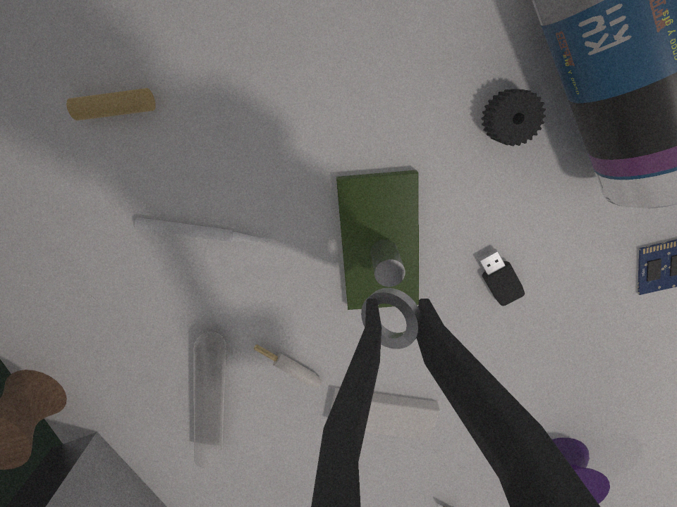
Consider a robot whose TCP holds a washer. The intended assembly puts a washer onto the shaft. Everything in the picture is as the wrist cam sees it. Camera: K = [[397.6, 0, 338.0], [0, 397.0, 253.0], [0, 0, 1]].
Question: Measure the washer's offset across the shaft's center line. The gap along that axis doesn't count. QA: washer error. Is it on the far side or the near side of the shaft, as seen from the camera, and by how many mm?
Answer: Far side, 13.8 mm
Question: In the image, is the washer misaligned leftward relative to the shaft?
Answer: Yes
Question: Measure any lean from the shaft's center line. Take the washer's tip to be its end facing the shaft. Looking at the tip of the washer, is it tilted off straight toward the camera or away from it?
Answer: Away
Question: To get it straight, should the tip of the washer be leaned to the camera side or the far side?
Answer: Lean it 11° to the camera side.
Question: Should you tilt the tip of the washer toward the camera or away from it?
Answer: toward
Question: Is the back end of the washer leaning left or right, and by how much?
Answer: Left, 30°
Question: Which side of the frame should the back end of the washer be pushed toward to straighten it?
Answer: Right
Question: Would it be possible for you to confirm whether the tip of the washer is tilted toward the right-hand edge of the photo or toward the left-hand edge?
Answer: It is tilted toward the right-hand edge.
